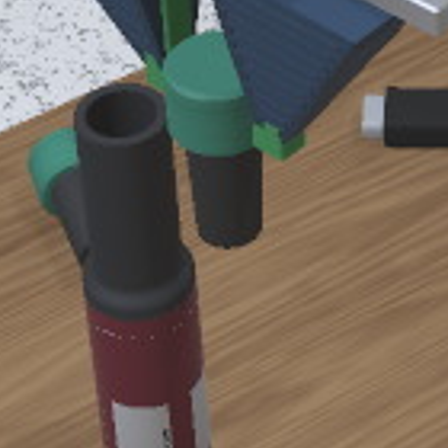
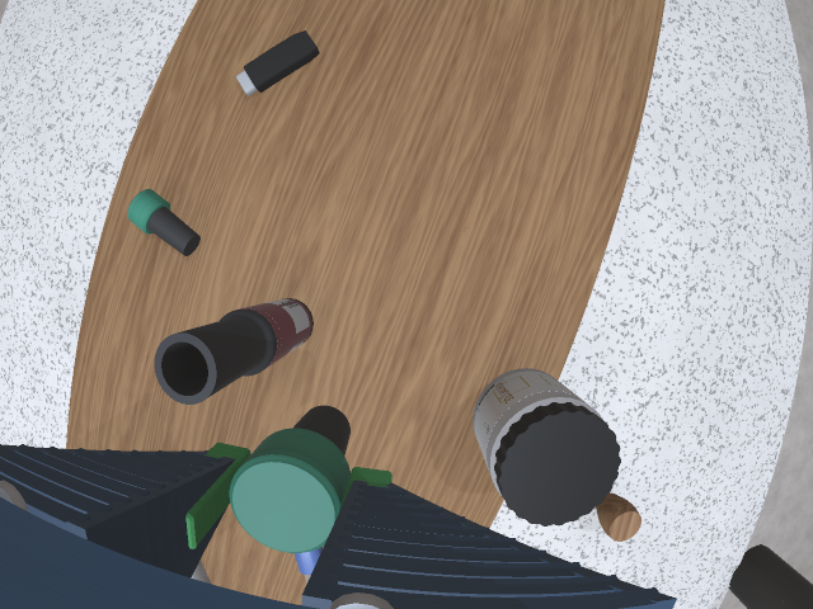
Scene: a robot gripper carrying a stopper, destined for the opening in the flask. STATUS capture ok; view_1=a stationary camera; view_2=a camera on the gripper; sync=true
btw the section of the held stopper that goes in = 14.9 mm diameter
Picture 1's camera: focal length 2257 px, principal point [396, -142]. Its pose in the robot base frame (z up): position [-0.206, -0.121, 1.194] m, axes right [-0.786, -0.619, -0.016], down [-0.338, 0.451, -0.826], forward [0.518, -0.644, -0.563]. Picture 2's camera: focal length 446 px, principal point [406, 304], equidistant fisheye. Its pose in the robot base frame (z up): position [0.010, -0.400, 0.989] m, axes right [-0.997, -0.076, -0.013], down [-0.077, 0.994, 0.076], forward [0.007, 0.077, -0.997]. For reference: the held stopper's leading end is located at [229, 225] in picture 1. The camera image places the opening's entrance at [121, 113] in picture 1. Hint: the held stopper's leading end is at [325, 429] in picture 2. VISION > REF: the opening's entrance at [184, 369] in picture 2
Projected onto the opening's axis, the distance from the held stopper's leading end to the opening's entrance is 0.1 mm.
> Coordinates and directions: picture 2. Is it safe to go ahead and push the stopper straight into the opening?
Not yet. Move the stopper 0.040 m left and 0.015 m toward the top of the picture. Then push it straight in.

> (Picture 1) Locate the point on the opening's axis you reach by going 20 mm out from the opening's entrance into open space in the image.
[113, 40]

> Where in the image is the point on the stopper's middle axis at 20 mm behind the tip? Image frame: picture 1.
[224, 150]

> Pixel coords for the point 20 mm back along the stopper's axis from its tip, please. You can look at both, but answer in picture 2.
[309, 459]

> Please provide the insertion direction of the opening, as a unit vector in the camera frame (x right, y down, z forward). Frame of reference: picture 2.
[0.01, -0.08, 1.00]

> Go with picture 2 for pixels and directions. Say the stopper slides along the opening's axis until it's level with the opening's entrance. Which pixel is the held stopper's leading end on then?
[325, 428]

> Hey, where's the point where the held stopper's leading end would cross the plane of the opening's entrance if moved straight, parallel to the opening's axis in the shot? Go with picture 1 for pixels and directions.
[229, 226]

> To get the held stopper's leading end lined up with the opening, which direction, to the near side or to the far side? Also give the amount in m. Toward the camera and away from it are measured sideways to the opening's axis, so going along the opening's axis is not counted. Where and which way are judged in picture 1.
0.038 m to the far side

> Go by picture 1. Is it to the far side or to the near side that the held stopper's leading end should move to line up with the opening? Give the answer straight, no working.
Far side
